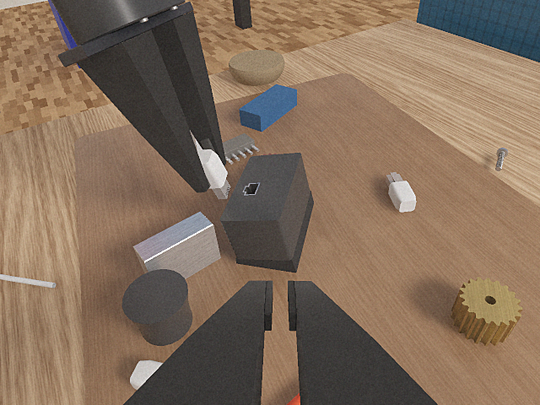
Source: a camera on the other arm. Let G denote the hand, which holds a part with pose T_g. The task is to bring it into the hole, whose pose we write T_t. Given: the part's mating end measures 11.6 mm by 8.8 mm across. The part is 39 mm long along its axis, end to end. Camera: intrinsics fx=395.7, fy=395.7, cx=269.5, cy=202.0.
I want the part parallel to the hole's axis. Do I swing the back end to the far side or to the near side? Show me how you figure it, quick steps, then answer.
If it were straight, the part would be seen about 56° from end-on
It's seen about 45° from end-on
Its back end leans 56 - 45 = 11° to the near side, so its tip points to the far side
=> far side
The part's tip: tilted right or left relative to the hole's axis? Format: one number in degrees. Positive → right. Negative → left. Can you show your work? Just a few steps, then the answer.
Tip at (224, 193)
30 mm back along its center line: (208, 166)
If it were straight, that would be at (211, 159)
The difference has a component of 4.6 px left
At about 1.47 px/mm, that's 4.6 / 1.47 = 3.1 mm
Its back end leans asin(3.1 / 30) = 6° that way, so its tip points right
=> 6
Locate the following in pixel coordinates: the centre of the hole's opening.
(252, 188)
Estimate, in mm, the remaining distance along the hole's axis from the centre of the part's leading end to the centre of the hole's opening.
2.4 mm
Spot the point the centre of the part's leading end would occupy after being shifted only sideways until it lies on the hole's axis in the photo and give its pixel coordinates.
(251, 186)
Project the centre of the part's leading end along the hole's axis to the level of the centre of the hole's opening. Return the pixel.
(225, 195)
